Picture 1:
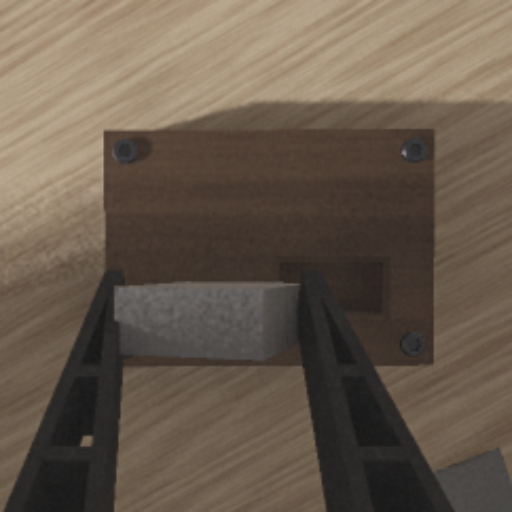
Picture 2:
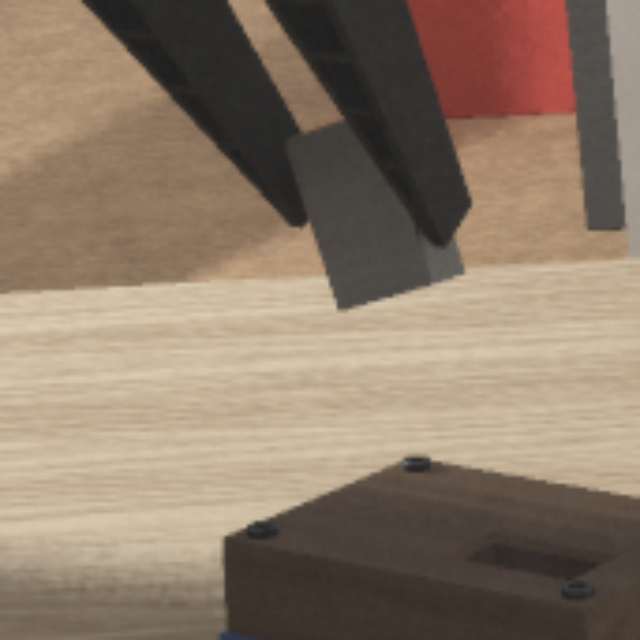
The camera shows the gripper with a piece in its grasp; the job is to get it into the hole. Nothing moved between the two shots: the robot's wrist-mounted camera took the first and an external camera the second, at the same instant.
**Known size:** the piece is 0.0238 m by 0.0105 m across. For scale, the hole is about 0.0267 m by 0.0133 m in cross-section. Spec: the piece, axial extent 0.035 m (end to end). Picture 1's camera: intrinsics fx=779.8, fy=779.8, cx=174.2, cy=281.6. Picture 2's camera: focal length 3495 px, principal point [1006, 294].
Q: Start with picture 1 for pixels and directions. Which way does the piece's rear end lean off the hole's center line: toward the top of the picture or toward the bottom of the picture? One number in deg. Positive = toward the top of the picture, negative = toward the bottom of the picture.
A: 0
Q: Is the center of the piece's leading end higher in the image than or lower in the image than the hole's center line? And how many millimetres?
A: lower, 2.0 mm
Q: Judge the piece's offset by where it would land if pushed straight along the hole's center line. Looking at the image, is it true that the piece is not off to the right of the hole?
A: Yes
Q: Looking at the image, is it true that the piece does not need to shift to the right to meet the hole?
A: No
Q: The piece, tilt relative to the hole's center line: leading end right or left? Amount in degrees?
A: right, 20°
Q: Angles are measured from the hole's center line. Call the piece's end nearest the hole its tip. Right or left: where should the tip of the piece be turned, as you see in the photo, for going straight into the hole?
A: left
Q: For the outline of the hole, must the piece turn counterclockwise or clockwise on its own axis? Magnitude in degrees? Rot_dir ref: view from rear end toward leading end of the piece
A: 0°
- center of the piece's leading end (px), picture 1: [245, 309]
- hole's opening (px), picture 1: [332, 288]
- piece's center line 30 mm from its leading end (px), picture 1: [195, 320]
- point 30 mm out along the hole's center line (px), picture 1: [359, 294]
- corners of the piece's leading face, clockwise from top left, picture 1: [187, 281], [307, 283], [306, 338], [187, 334]
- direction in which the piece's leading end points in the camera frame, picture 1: [0.35, -0.02, 0.94]
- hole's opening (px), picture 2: [530, 555]
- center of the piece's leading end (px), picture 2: [402, 292]
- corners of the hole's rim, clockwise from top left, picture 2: [452, 554], [493, 535], [608, 556], [568, 576]
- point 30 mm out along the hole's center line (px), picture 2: [526, 405]
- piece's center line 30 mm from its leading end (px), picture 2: [353, 142]
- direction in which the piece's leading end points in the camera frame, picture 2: [0.29, 0.95, 0.07]
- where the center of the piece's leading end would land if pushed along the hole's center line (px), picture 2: [411, 537]
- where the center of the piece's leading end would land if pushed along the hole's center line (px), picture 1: [228, 296]
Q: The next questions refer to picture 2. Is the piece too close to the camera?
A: No.
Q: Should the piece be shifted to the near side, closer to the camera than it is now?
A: Yes
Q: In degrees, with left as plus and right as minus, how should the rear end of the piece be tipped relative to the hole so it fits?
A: -16°
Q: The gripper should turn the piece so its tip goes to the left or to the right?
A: So the tip goes to the left.
